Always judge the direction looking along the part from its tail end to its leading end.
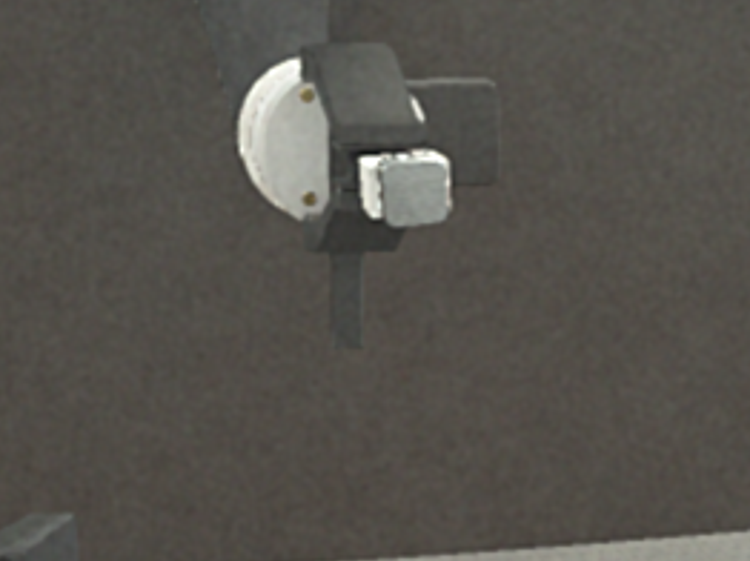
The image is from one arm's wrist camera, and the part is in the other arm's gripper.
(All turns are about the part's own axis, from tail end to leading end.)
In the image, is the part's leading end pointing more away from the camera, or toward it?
toward
